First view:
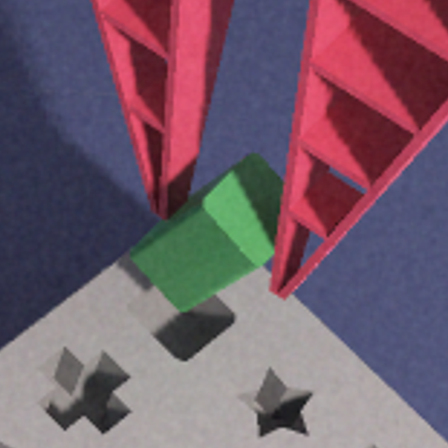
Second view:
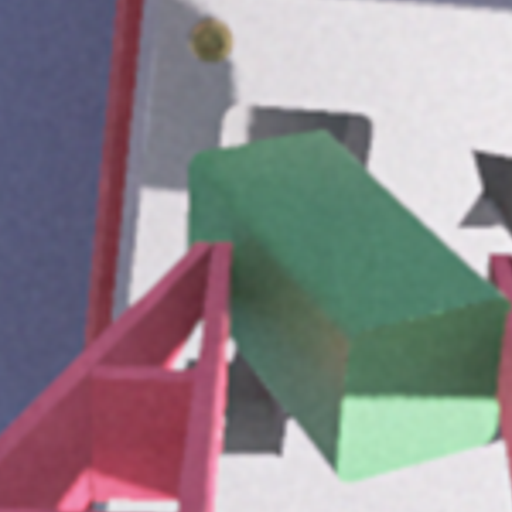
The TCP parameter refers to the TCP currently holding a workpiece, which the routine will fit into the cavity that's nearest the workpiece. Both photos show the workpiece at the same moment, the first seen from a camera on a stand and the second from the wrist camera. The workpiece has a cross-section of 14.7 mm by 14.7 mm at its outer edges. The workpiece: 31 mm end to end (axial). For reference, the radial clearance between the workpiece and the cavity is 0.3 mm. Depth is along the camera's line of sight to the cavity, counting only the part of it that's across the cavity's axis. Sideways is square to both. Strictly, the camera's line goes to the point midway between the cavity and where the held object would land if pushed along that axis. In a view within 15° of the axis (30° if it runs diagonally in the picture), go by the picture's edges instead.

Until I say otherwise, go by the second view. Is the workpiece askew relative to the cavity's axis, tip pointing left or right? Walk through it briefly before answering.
Tip at [258, 209]
30 mm back along its center line: [419, 385]
If it were straight, that would be at [307, 379]
The difference has a component of 105.5 px right
At about 12.85 px/mm, that's 105.5 / 12.85 = 8.2 mm
Its back end leans asin(8.2 / 30) = 16° that way, so its tip points left
Answer: Left

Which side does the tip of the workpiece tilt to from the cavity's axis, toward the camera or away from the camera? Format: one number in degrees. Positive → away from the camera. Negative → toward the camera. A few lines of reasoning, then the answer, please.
Tip at [258, 209]
30 mm back along its center line: [419, 385]
If it were straight, that would be at [307, 379]
The difference has a component of 50.5 px away from the camera
At about 10.73 px/mm, that's 50.5 / 10.73 = 4.7 mm
Its back end leans asin(4.7 / 30) = 9° that way, so its tip points toward the camera
Answer: -9

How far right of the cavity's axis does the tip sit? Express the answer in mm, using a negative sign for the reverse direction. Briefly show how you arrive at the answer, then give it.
Tip at [258, 209], cavity at [292, 178]
Gap along the axis ≈ 10.7 mm
Pushed straight in, it lands at [245, 163]
Its miss has a component of 40.0 px left
Scale that way ≈ 9.91 px/mm
Offset = 40.0 / 9.91 = 4.0 mm
Answer: -4.0

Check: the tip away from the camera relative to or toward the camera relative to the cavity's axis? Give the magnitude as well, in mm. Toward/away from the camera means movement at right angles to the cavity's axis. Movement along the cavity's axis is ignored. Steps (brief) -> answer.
The second view: tip at [258, 209], cavity at [292, 178]
The first view: tip at [180, 258], cavity at [181, 312]
Let g be the gap along the axis, d the offset away from the second view's camera, and s the offset to the right in the second view
s ≈ -4.0 mm
In the second view it looks 1.8 mm out along the axis: 0.44 g + 0.9 d + 0.03 s = 1.8
In the first view it looks 8.6 mm out along the axis: 0.55 g - 0.84 d = 8.6
Solving: g = 10.8 mm, d = -3.2 mm
Answer: Toward, 3.2 mm

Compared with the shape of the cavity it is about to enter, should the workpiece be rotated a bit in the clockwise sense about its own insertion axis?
Yes

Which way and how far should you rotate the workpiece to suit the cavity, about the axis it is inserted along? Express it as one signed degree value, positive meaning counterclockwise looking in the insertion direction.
-6°
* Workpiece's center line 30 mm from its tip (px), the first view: [254, 210]
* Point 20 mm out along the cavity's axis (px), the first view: [207, 254]
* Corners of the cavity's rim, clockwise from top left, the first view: [122, 306], [180, 261], [240, 318], [182, 364]
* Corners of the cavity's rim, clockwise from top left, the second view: [226, 102], [377, 113], [354, 249], [208, 241]
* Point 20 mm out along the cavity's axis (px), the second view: [324, 270]
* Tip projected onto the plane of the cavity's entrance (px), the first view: [167, 289]
